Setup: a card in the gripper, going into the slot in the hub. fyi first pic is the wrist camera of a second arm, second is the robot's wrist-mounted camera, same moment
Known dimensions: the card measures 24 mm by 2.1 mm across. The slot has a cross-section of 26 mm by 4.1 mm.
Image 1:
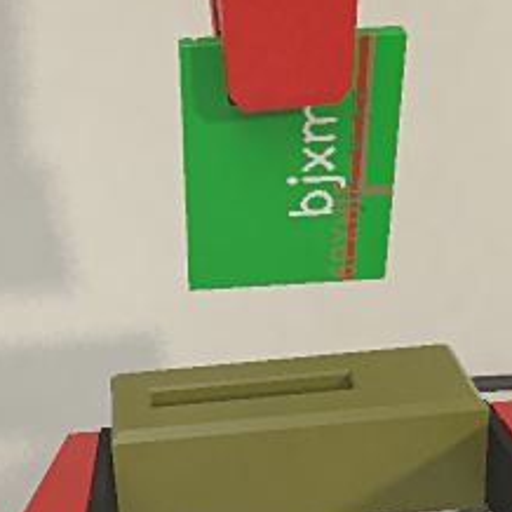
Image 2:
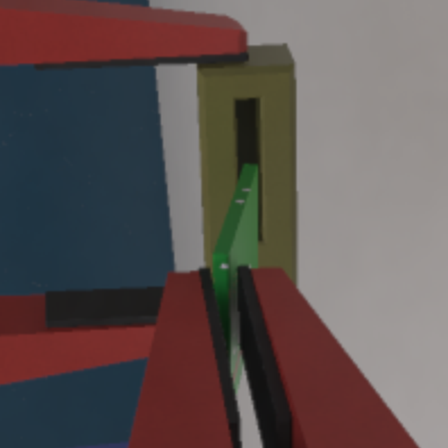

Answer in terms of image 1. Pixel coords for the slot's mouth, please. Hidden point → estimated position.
(251, 388)
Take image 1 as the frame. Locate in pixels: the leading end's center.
(286, 280)
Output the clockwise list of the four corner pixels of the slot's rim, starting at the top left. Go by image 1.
(150, 389), (348, 370), (354, 387), (151, 406)
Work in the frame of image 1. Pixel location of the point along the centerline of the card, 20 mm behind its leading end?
(289, 136)
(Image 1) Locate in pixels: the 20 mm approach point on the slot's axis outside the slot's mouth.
(244, 246)
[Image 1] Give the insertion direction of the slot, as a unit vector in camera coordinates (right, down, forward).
[0.07, 0.91, 0.41]
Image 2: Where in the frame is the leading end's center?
(251, 234)
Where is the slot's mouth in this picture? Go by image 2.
(249, 172)
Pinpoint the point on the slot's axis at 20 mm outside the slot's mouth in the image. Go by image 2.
(258, 217)
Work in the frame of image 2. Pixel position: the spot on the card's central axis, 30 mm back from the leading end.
(224, 329)
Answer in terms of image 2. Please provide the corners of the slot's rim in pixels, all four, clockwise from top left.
(235, 99), (260, 98), (263, 241), (239, 242)
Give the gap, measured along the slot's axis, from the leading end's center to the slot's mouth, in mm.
15 mm
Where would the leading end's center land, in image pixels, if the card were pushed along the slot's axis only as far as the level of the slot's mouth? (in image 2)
(245, 198)
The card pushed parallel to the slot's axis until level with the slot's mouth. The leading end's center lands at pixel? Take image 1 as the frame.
(289, 387)
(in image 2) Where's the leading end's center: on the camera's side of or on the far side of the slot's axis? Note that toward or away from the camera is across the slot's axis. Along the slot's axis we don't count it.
Far side
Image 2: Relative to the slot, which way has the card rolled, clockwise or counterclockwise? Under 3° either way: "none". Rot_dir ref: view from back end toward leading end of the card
none
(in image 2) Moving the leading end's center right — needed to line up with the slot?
Yes
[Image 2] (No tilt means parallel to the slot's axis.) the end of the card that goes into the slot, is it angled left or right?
right
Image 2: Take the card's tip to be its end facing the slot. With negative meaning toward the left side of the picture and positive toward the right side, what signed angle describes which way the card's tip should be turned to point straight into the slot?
-11°
